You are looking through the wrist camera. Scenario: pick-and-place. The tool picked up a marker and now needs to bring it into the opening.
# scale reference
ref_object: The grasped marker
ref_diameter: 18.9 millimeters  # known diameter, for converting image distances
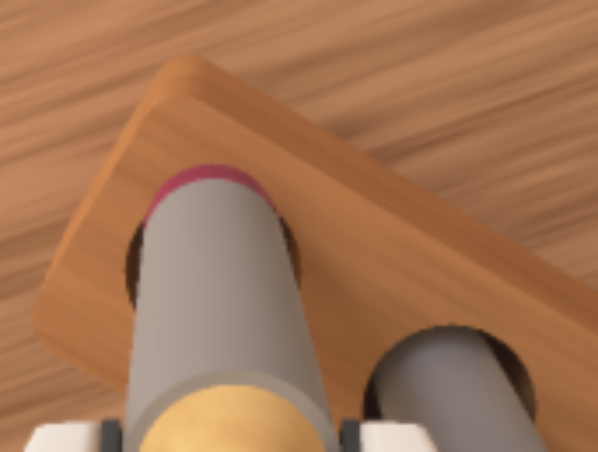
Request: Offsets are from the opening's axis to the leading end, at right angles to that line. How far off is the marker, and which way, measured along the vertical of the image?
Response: 6.7 mm toward the top
